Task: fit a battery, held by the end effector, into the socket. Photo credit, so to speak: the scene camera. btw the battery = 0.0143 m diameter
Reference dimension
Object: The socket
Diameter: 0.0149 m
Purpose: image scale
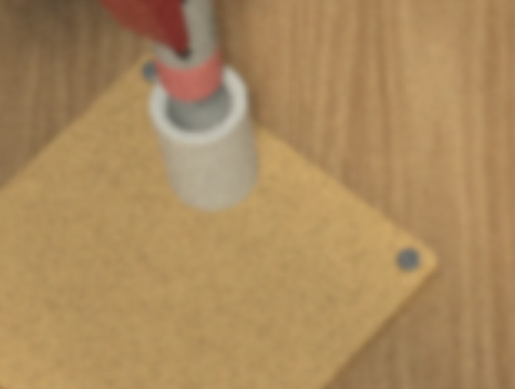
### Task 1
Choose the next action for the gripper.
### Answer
It's lined up and straight, so push it straight in.
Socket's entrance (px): (197, 100)
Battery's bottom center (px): (191, 74)
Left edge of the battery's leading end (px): (159, 81)
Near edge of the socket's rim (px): (204, 127)
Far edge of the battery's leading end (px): (185, 48)
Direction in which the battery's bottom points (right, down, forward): [0.02, 0.55, 0.84]
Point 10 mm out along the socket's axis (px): (192, 76)
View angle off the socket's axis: 33°
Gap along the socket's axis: 10.2 mm
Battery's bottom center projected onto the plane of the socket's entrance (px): (197, 99)
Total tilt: 2°
